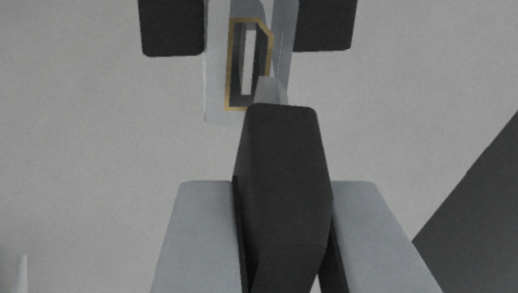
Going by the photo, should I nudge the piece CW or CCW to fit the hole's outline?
Nudge it 5° CCW.

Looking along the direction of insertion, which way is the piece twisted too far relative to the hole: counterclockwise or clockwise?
clockwise

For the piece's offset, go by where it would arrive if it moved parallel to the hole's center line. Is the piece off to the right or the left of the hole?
It's off to the right.

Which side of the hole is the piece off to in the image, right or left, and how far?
Right, 1.5 mm

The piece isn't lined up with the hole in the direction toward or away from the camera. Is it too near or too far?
Too far

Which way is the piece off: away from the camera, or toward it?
away
